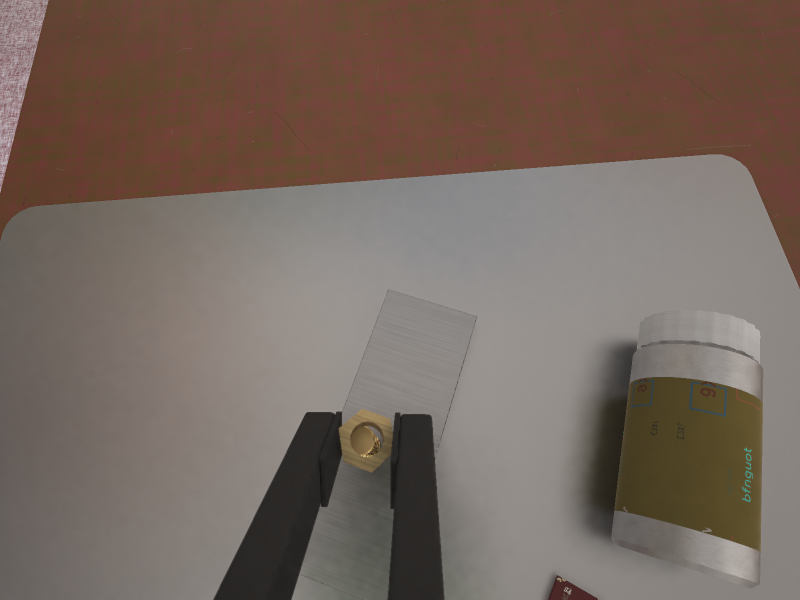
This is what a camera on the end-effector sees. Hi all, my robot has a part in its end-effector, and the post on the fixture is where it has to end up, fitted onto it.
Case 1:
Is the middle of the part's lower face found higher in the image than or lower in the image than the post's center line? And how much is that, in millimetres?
Lower, 1.0 mm

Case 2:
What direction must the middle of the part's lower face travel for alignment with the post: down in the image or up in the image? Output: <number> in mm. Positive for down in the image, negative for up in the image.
-1.0

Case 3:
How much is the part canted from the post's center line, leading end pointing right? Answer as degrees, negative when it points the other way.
-6

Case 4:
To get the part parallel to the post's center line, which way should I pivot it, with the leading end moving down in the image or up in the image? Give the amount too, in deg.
Up, 3°

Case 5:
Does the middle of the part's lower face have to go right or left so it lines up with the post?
Left

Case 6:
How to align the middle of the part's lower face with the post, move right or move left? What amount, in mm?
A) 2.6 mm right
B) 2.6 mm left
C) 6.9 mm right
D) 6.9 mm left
B
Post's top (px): [360, 440]
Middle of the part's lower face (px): [366, 442]
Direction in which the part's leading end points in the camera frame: [-0.08, 0.41, 0.91]
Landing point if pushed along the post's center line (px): [367, 443]
